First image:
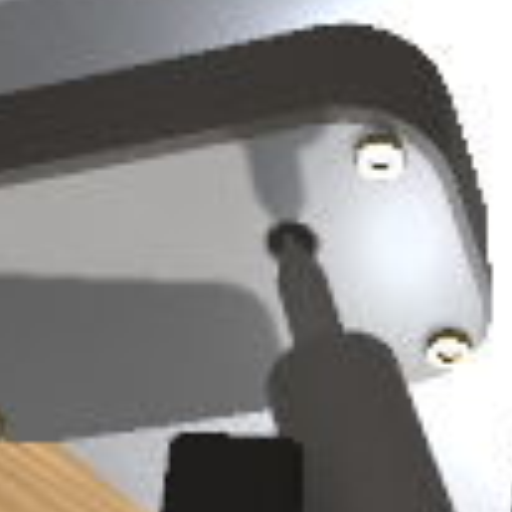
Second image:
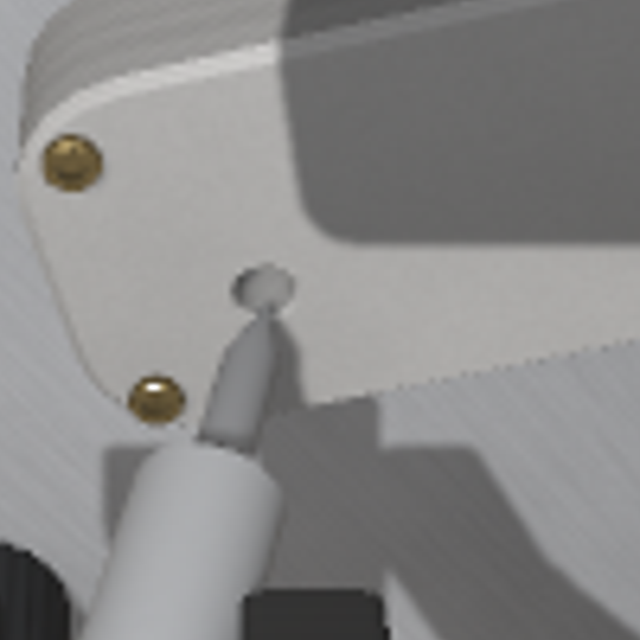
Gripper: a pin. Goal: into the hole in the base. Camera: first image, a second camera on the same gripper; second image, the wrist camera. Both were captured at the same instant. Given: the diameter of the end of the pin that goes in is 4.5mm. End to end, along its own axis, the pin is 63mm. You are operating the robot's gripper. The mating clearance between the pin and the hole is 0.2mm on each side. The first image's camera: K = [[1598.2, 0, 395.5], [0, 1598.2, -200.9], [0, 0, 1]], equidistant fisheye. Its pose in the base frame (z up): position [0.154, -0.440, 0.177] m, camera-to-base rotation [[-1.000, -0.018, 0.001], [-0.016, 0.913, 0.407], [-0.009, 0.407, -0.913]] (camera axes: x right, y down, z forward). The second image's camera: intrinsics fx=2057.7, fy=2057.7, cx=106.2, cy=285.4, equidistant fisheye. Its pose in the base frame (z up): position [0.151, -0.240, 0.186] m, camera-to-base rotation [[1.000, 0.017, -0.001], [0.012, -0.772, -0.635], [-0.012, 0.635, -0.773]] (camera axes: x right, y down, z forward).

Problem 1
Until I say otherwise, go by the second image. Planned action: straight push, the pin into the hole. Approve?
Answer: Not yet. Swing the pin's tail end 14.3° to the right, pivoting on its leading end. Shift the pin 1.0 mm nearer to the camera. Then push it straight in.
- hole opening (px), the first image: (290, 243)
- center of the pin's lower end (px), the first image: (287, 236)
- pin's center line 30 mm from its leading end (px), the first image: (357, 455)
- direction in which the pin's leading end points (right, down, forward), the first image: [-0.23, -0.35, 0.91]
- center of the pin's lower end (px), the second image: (267, 306)
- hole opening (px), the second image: (264, 294)
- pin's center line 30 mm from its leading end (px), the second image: (180, 594)
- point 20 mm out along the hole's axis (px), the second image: (277, 473)
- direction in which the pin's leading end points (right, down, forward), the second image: [0.25, -0.65, 0.71]
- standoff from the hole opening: 0.2 mm
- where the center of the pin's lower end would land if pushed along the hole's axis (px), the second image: (267, 304)
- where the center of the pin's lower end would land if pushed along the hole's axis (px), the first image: (287, 235)
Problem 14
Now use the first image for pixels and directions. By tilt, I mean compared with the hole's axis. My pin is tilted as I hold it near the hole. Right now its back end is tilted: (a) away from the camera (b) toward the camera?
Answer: b
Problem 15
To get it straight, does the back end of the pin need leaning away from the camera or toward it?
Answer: Away from the camera
